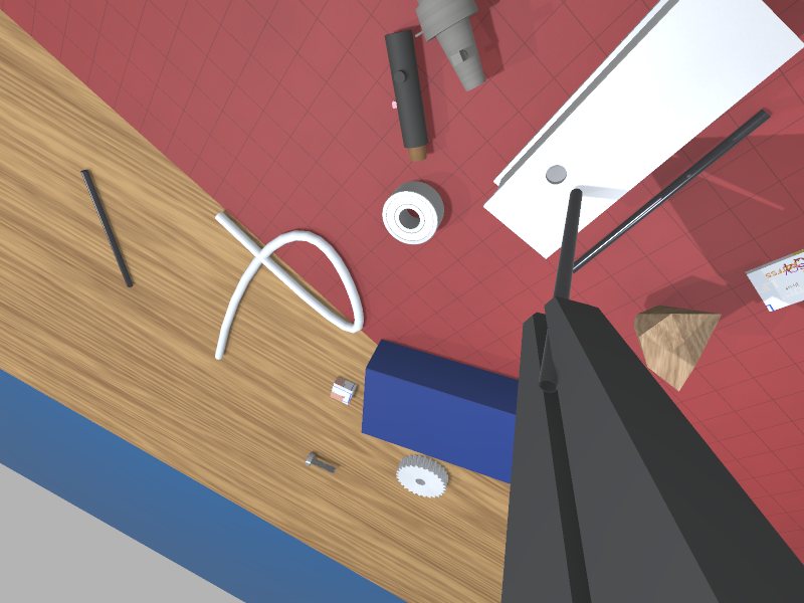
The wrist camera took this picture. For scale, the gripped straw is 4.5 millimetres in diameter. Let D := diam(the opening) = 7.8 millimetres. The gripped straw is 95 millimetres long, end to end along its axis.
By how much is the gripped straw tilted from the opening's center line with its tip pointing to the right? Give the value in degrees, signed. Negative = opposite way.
4
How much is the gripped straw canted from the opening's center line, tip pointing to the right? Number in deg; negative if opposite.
4
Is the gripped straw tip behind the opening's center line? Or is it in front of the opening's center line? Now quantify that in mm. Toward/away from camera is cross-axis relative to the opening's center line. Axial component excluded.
Behind, 7 mm
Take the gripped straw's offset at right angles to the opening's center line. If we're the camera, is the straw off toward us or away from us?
away from us
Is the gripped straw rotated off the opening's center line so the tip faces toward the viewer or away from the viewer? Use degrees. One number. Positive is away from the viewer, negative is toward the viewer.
-6
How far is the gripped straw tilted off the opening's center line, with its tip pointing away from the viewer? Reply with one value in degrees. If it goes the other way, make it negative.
-6
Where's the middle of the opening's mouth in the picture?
[556, 174]
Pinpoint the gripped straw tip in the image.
[576, 193]
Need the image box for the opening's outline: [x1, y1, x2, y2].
[545, 164, 566, 184]
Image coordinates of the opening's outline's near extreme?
[556, 164]
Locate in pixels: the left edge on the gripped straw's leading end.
[570, 193]
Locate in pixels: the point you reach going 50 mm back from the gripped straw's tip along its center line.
[564, 271]
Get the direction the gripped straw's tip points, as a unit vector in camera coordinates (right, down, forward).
[0.35, -0.63, 0.69]
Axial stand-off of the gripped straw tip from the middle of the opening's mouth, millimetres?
3 mm
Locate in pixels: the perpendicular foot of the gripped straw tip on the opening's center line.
[555, 177]
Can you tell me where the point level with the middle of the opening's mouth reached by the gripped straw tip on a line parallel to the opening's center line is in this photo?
[576, 190]
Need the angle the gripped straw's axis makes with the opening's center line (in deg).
7°
